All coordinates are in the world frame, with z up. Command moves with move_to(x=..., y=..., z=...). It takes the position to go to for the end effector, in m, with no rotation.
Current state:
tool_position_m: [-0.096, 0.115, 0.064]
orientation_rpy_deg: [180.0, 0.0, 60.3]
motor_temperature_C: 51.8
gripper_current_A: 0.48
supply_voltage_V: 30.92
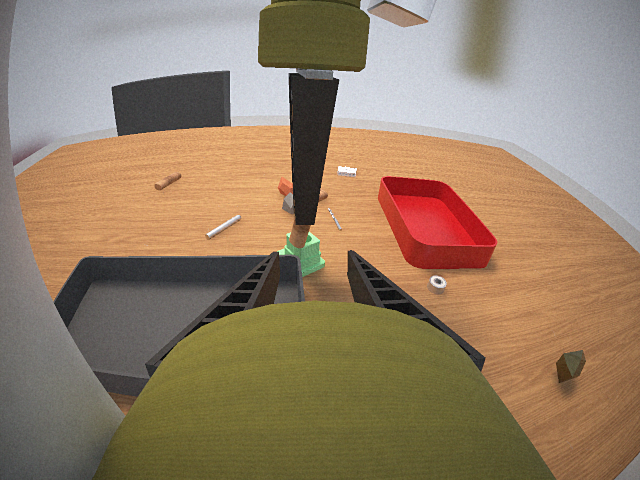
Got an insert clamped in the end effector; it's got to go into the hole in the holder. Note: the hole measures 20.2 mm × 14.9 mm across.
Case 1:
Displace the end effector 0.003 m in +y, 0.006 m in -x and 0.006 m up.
move_to(x=-0.102, y=0.118, z=0.070)
